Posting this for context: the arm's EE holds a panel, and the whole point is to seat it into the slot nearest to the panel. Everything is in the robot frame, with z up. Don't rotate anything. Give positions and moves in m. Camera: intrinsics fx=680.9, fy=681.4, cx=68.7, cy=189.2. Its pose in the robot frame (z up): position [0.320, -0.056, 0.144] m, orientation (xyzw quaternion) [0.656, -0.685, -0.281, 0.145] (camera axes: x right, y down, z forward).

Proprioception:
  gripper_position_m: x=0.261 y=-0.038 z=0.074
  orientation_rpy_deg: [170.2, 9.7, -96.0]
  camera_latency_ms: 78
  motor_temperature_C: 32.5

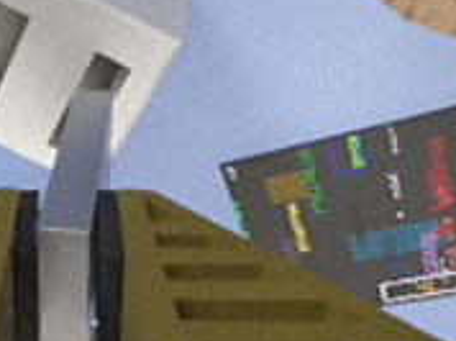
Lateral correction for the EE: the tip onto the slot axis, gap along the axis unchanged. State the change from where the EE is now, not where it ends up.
x=0.002 y=0.002 z=0.000
